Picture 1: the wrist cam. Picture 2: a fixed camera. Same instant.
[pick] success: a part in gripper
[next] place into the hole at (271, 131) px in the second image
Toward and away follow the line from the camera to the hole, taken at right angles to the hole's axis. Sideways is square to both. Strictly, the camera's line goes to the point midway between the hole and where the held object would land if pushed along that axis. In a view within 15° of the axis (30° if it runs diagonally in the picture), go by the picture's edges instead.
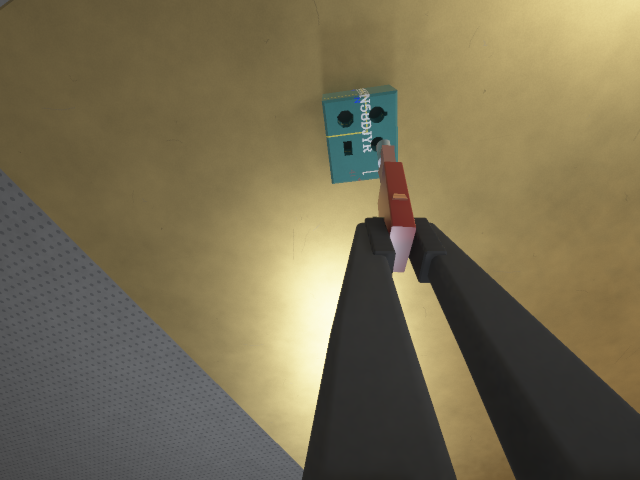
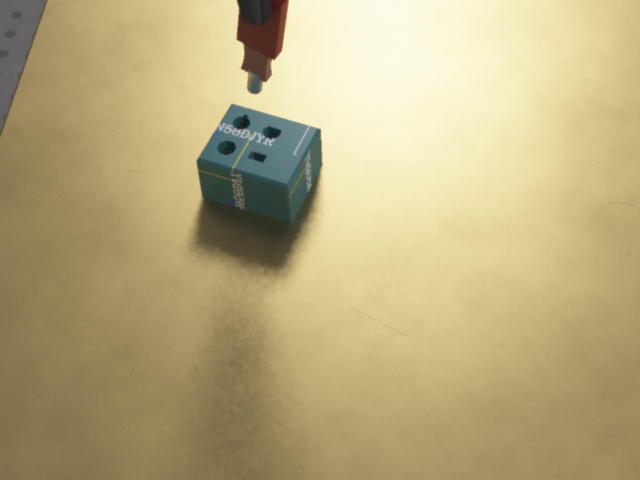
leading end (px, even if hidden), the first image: (384, 146)
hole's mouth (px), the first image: (377, 144)
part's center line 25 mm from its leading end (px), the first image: (387, 171)
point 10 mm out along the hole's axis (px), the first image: (380, 149)
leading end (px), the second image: (254, 88)
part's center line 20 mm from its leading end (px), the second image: (257, 64)
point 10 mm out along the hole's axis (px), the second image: (270, 118)
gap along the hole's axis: 30.0 mm
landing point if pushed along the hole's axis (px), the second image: (258, 128)
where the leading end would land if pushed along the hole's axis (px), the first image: (376, 132)
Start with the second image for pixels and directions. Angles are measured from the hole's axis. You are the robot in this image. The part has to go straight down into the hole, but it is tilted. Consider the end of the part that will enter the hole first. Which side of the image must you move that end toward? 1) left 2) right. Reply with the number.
2
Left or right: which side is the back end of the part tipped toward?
Right
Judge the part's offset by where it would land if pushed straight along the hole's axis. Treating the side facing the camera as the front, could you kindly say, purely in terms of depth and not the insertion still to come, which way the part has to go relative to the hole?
Toward the front
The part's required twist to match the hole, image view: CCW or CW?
CCW
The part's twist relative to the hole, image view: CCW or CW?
CW
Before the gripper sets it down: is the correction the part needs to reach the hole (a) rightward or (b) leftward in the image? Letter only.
a
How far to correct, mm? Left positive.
-6.7 mm
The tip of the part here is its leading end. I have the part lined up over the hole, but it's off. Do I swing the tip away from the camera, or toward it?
Toward the camera.
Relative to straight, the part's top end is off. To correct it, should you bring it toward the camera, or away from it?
away
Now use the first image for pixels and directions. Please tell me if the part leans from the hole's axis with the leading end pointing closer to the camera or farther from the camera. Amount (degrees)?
8° closer
